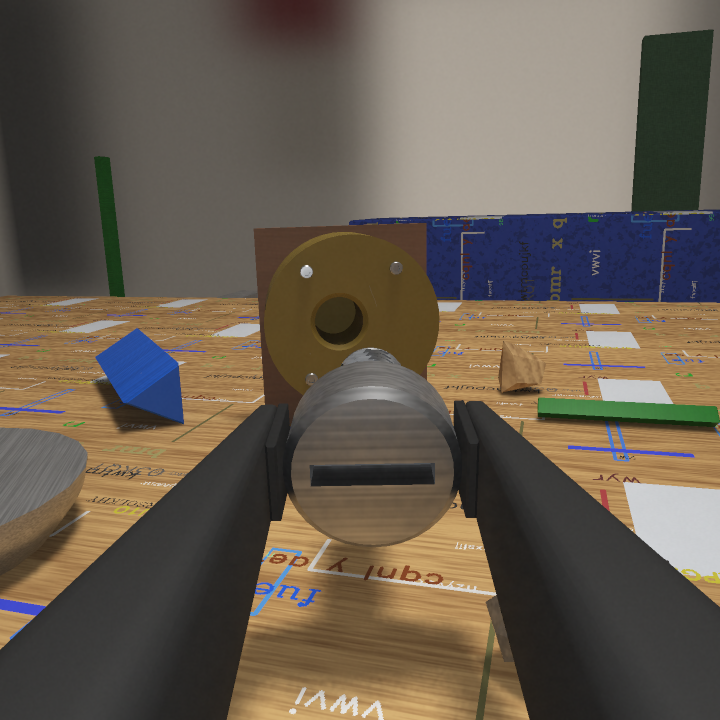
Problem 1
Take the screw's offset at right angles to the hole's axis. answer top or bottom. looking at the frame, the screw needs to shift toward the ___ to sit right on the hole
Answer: top
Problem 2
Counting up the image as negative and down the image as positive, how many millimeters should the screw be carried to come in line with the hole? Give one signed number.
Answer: -2.8 mm
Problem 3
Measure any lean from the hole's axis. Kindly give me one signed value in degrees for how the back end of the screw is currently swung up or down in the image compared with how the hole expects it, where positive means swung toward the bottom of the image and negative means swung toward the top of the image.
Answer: +6°
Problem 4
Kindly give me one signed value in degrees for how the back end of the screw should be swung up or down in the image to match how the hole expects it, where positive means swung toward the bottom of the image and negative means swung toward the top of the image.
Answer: -6°
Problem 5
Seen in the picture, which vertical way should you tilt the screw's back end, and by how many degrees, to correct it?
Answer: Up, 6°
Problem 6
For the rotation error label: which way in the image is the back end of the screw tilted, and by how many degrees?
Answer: Left, 8°
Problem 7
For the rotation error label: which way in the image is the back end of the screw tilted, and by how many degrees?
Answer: Left, 8°
